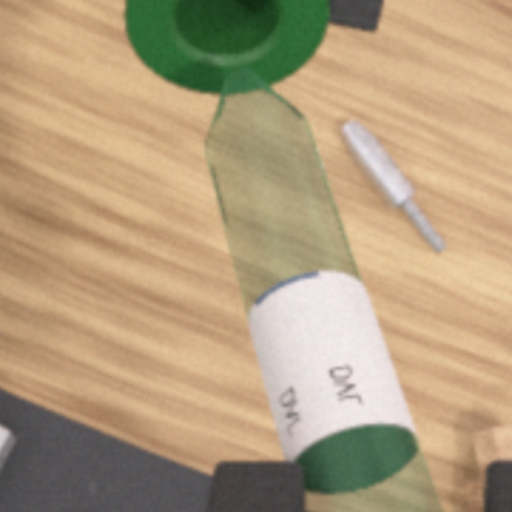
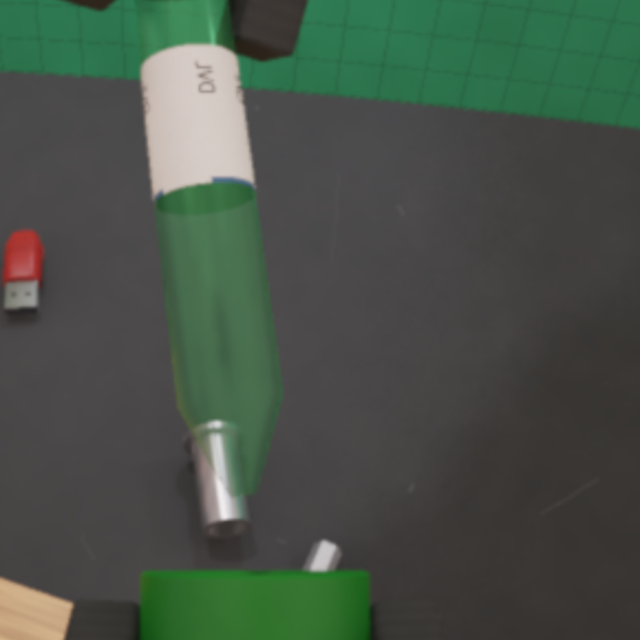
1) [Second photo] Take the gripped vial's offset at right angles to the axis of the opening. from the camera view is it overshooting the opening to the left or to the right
to the left

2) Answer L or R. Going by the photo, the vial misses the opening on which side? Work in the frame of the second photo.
L

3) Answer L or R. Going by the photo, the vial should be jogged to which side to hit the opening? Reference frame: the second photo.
R

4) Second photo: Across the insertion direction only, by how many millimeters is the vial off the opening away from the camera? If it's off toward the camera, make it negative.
+1.0 mm

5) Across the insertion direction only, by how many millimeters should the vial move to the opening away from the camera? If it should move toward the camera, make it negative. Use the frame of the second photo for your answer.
-1.0 mm

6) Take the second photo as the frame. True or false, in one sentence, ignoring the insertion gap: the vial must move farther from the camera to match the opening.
False, it must not move farther from the camera.

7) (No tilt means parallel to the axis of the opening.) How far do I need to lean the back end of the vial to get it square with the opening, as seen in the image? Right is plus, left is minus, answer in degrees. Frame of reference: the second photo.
7.5°

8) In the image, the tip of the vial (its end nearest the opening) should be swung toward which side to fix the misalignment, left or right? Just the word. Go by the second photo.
left

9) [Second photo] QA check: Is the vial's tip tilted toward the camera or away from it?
The tip is tilted 2.8° away from the camera.
